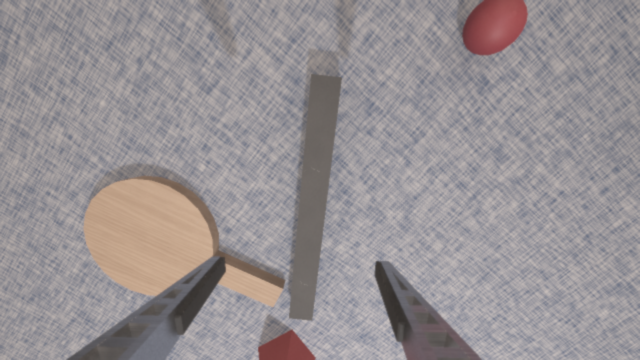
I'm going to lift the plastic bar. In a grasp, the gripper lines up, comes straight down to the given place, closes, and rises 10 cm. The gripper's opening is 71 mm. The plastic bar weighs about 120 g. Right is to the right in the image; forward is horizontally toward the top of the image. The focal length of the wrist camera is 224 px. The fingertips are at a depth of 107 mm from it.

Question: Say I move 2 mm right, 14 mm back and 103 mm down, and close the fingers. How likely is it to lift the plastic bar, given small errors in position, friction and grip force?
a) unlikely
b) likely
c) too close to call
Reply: b

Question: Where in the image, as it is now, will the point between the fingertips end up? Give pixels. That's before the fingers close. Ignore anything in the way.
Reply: [313, 212]

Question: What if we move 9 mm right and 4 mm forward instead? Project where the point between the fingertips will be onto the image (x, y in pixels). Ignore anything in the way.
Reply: [318, 259]

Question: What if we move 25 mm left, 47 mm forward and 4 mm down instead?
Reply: [242, 167]

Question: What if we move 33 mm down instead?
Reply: [305, 233]
